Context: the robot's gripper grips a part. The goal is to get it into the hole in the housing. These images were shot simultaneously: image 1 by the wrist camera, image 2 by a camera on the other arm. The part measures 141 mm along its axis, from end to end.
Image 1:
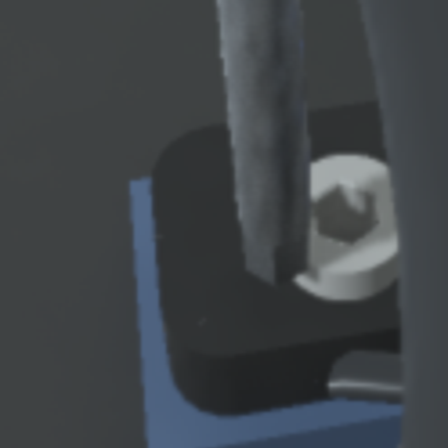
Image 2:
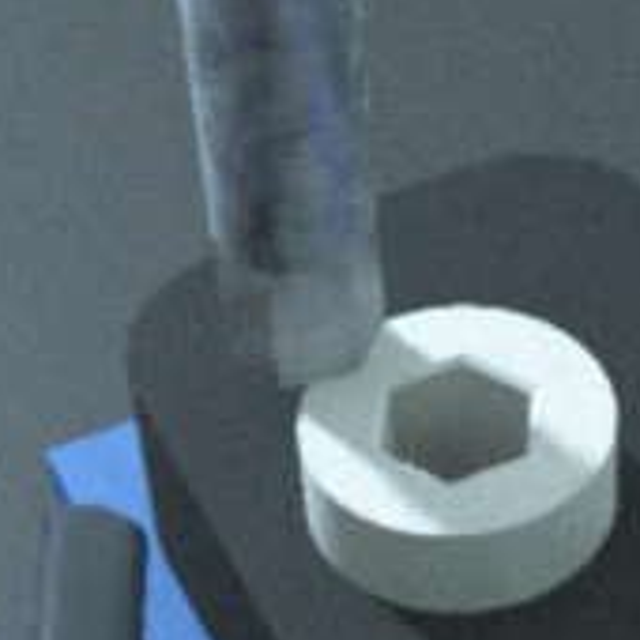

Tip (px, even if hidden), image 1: (279, 256)
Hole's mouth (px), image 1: (345, 212)
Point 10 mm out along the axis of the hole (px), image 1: (344, 169)
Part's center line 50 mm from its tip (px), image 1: (260, 19)
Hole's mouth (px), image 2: (456, 417)
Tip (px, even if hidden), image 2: (306, 340)
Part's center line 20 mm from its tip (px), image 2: (278, 82)
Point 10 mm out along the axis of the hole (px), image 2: (448, 293)
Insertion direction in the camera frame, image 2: [0.09, 0.66, 0.75]
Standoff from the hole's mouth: 0.2 mm
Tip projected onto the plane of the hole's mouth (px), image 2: (307, 341)
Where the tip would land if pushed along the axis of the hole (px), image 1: (279, 257)
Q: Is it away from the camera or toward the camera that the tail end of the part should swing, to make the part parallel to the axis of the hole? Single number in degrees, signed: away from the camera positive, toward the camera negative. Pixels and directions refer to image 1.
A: 0.0
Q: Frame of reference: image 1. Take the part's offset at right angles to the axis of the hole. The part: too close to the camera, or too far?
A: Too close
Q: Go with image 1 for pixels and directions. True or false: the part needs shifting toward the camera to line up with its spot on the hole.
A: False
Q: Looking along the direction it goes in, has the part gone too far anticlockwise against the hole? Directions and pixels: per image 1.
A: No
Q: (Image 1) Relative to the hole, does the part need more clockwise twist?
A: No.
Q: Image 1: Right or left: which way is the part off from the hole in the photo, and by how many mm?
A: Left, 9.5 mm
